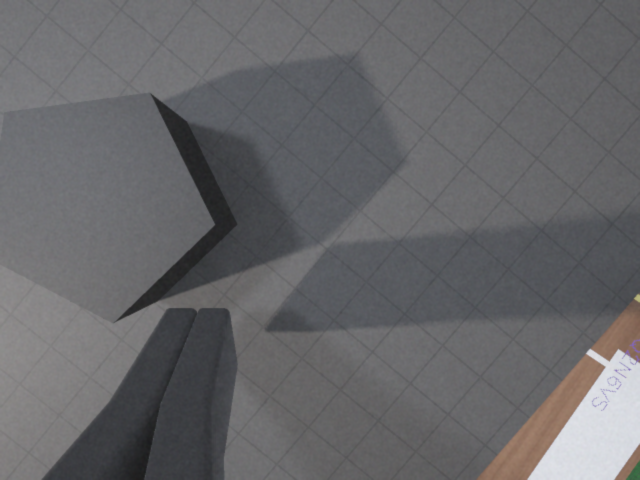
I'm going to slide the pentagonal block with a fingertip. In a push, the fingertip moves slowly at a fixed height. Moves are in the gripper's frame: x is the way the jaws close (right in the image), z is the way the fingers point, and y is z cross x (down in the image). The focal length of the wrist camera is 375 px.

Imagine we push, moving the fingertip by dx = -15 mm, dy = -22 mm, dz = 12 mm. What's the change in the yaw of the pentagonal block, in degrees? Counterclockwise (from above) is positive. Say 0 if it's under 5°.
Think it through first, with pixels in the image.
The push goes from (203, 339) to (148, 253).
In the image, it goes mostly up.
The center of mass is at (121, 205). Projected to the push's height, it's at (114, 204).
The push's line passes through the center of mass.
Pushing up, through the center of mass, slides it with almost no turn.
Answer: 0
